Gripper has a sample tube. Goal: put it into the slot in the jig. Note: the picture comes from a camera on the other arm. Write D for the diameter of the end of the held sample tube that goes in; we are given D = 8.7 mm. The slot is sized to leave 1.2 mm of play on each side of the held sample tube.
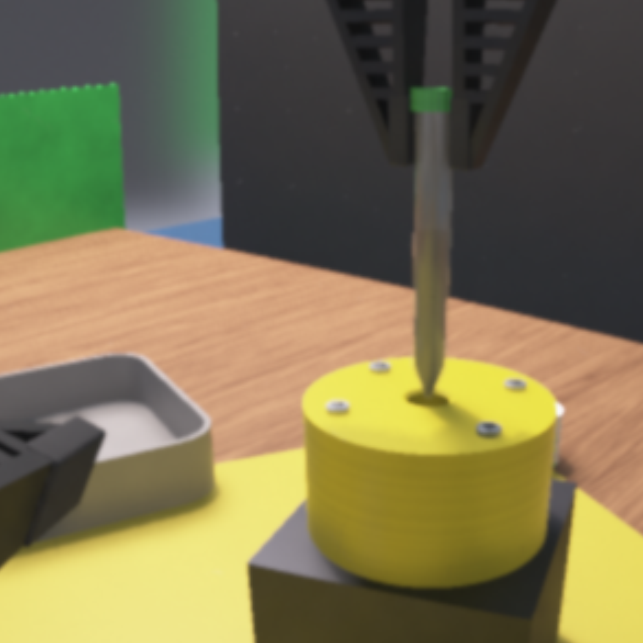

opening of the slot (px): (428, 397)
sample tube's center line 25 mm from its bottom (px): (430, 300)
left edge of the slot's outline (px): (406, 396)
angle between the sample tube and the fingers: 0°
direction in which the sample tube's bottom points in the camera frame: [-0.01, 0.92, 0.39]
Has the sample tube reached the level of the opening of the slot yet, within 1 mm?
yes
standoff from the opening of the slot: 0.2 mm
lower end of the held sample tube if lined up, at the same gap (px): (428, 396)
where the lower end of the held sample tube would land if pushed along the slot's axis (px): (428, 397)
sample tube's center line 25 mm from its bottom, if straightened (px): (430, 300)
